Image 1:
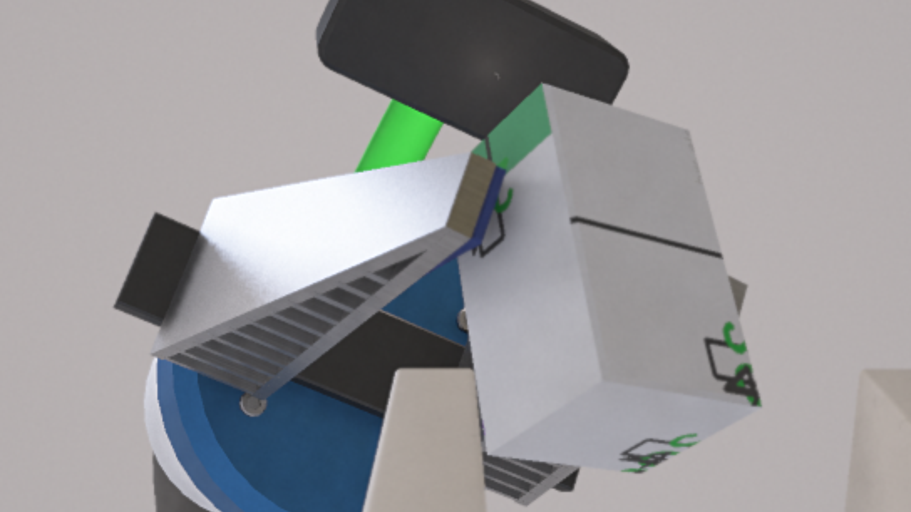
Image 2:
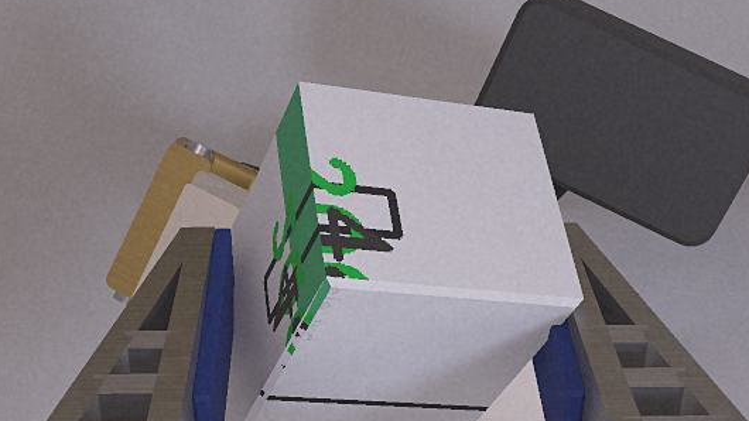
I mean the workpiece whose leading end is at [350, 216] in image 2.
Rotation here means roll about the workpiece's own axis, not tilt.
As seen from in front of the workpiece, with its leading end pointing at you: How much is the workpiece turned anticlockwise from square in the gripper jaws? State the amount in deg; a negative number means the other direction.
19
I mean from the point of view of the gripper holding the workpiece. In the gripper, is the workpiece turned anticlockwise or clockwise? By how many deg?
clockwise, 19°
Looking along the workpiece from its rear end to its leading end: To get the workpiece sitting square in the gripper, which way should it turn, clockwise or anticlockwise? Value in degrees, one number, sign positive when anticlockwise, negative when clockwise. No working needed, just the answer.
19
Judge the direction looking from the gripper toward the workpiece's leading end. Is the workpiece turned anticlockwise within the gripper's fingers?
no
